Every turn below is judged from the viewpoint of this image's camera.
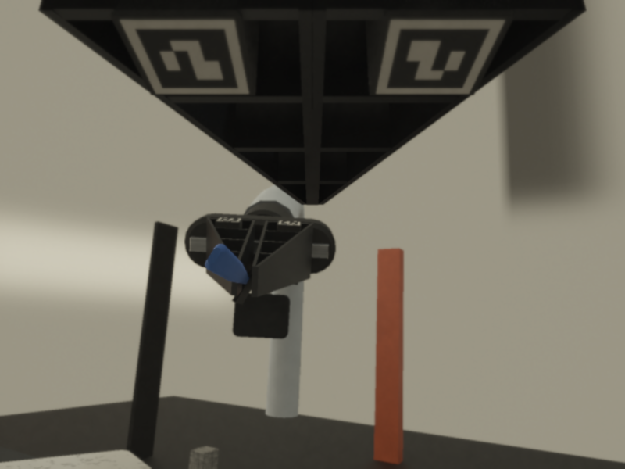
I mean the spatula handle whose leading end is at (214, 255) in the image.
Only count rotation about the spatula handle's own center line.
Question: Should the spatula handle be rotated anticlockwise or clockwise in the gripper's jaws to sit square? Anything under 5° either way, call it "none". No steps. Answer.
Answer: anticlockwise
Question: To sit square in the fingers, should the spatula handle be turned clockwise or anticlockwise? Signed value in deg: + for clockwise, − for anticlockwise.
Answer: -27.6
